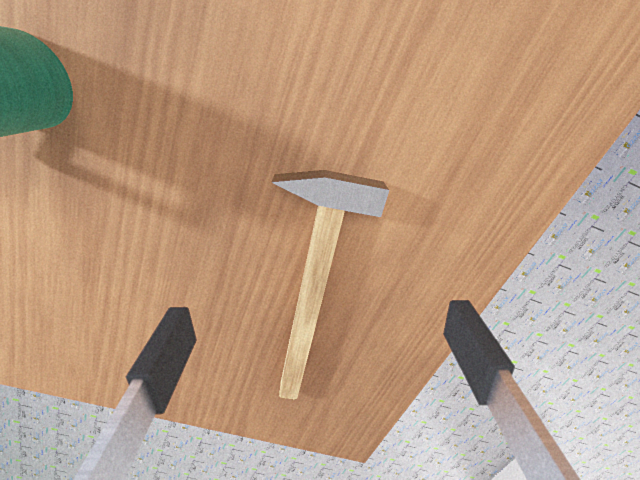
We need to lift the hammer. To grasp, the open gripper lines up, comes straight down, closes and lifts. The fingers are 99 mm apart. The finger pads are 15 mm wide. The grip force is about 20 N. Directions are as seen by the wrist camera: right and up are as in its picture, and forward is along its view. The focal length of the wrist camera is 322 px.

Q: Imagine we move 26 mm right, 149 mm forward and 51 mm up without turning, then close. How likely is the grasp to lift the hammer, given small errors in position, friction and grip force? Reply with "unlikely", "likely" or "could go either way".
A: unlikely

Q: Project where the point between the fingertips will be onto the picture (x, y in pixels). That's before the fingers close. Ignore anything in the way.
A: [350, 217]

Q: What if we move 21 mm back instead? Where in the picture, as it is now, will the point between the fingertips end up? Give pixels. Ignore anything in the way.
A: [319, 337]

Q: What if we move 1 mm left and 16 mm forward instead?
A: [318, 311]
